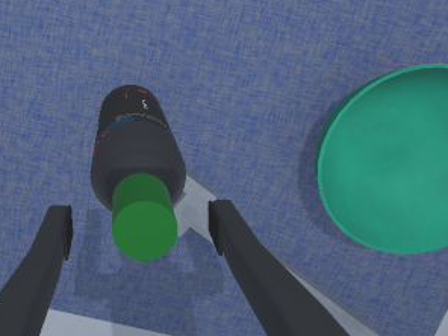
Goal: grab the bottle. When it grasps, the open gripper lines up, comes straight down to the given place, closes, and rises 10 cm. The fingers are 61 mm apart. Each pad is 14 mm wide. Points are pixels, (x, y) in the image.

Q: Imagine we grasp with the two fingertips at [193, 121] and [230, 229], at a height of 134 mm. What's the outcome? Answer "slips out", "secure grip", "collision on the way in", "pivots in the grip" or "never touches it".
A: never touches it
